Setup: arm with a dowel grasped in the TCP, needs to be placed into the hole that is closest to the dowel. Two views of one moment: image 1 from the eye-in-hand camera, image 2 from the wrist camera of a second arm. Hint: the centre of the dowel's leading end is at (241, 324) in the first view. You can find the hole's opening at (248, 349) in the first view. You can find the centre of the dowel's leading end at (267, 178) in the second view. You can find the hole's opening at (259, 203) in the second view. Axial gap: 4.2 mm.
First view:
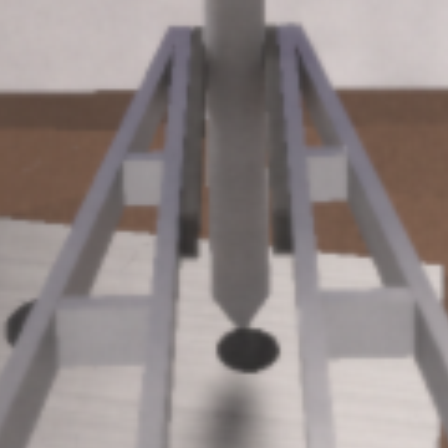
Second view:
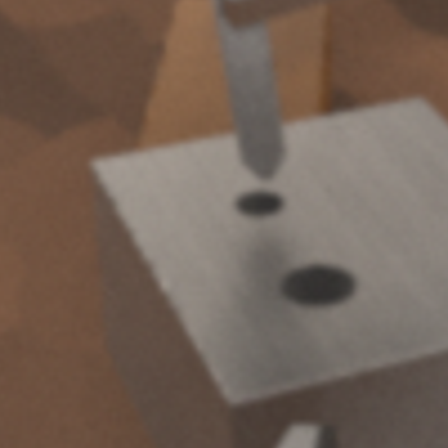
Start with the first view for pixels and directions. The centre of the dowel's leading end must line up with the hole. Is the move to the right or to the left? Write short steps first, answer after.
Lower end at (241, 324), hole at (248, 349)
Gap along the axis ≈ 4.2 mm
Pushed straight in, it lands at (240, 355)
Its miss has a component of 7.3 px to the left
Scale that way ≈ 9.07 px/mm
Offset = 7.3 / 9.07 = 0.8 mm
So: right
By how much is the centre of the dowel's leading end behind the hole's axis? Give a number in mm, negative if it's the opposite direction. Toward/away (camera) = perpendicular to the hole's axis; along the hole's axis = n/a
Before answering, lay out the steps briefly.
The first view: lower end at (241, 324), hole at (248, 349)
The second view: lower end at (267, 178), hole at (259, 203)
Let g be the gap along the axis, d the offset away from the first view's camera, and s the offset to the right in the first view
s ≈ -0.8 mm
In the first view it looks 2.6 mm out along the axis: 0.75 g + 0.66 d = 2.6
In the second view it looks 3.5 mm out along the axis: 0.86 g - 0.22 d + 0.46 s = 3.5
Solving: g = 4.3 mm, d = -0.9 mm
So: -0.9
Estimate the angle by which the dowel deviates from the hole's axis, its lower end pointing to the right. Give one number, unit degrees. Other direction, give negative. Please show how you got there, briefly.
Lower end at (241, 324)
30 mm back along its center line: (235, 66)
If it were straight, that would be at (248, 85)
The difference has a component of 13.8 px to the left
At about 9.63 px/mm, that's 13.8 / 9.63 = 1.4 mm
Its back end leans asin(1.4 / 30) = 3° that way, so its lower end points to the right
So: 3
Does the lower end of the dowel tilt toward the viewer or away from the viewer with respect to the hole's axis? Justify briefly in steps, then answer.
If it were straight, the dowel would be seen about 49° from end-on
It's seen about 58° from end-on
Its back end leans 58 - 49 = 9° away from the viewer, so its lower end points toward the viewer
So: toward
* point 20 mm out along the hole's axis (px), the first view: (252, 197)
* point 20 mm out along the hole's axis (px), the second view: (255, 74)
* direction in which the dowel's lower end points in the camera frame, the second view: [0.06, 0.83, 0.55]
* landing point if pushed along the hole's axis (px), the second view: (267, 204)
